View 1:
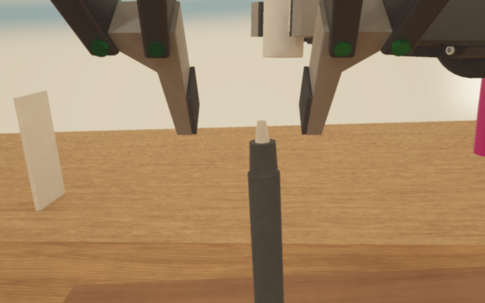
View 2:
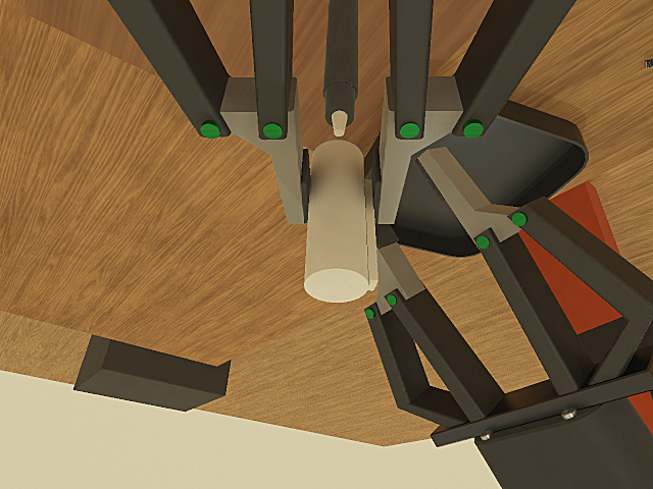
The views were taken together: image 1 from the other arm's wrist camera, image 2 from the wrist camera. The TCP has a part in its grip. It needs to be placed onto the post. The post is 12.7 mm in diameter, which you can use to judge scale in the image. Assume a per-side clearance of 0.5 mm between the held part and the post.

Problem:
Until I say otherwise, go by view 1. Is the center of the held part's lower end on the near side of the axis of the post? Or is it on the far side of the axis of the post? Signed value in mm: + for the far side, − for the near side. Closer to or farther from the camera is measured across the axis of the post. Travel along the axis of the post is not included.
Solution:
7.4

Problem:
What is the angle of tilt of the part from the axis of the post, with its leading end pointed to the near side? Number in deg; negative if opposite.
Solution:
1

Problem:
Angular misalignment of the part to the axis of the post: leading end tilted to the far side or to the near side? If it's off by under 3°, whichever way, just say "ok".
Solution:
ok

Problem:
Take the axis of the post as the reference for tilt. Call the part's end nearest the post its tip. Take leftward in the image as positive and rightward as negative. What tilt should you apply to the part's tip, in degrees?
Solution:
-4°

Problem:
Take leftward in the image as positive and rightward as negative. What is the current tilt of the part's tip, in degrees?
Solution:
4°

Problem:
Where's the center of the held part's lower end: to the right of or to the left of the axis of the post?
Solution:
Right

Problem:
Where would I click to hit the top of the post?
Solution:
[261, 121]

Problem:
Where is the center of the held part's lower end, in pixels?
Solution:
[282, 57]

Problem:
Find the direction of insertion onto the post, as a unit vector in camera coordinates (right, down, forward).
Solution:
[0.05, 0.96, 0.27]

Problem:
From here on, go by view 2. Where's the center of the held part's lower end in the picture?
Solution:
[337, 159]

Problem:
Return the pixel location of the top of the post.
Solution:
[339, 133]

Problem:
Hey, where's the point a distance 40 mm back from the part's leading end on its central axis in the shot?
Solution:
[336, 258]

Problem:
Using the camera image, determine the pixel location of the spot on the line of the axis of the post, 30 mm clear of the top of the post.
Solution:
[337, 193]

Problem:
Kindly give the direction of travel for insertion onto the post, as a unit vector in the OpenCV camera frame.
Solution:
[0.03, -0.83, 0.56]

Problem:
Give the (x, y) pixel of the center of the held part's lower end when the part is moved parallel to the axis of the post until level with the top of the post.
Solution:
[339, 107]

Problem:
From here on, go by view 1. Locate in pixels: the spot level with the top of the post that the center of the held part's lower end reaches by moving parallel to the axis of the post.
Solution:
[284, 116]
